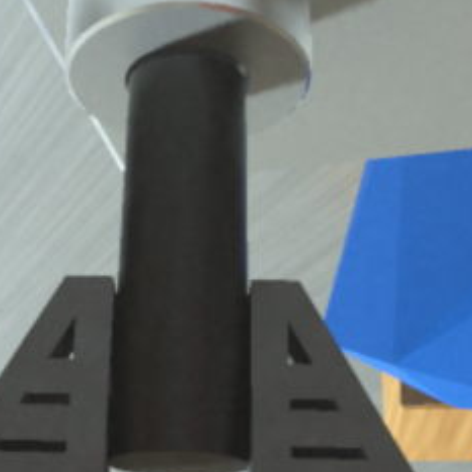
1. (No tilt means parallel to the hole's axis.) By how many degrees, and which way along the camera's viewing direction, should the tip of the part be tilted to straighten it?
6° away from the camera
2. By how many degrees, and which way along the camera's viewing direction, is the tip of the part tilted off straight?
6° toward the camera
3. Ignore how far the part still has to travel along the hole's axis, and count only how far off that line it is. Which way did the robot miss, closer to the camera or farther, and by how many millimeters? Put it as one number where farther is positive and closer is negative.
-0.8 mm
